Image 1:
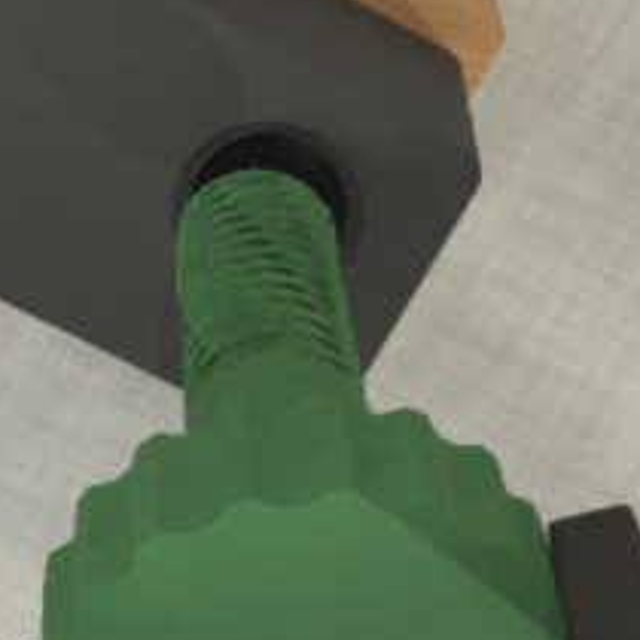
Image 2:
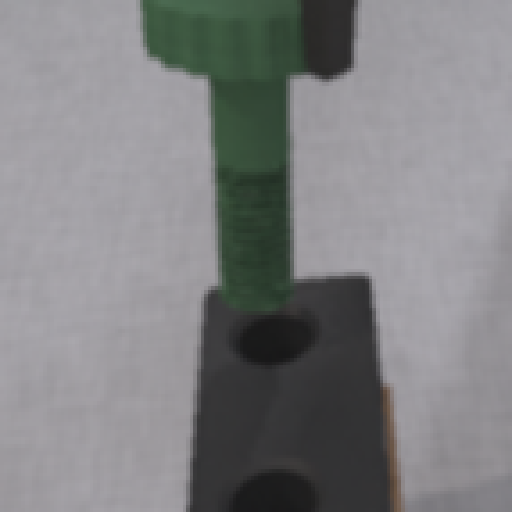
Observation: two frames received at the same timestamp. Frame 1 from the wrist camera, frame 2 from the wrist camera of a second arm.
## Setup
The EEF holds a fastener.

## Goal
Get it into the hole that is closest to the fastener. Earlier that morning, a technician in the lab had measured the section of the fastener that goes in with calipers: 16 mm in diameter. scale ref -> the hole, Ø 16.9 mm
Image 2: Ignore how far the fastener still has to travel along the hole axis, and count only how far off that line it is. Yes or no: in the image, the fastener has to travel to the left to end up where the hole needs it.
No

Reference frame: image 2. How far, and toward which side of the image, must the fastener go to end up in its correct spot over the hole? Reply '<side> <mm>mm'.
right 2.0mm

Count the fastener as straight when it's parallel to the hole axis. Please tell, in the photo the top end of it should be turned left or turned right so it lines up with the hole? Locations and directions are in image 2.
left

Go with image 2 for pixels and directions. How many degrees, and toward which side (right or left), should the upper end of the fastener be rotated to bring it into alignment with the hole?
7° to the left

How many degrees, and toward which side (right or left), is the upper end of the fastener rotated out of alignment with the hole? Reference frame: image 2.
7° to the right

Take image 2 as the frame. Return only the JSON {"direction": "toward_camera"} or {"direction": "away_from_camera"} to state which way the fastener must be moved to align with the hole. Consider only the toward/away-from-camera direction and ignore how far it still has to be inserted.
{"direction": "away_from_camera"}

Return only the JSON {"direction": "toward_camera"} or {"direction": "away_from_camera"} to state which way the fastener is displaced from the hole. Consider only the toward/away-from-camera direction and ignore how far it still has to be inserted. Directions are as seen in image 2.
{"direction": "toward_camera"}

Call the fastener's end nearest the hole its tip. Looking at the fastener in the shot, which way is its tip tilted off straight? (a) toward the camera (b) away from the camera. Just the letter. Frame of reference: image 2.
a

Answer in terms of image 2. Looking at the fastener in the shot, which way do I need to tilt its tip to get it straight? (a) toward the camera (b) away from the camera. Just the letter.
b
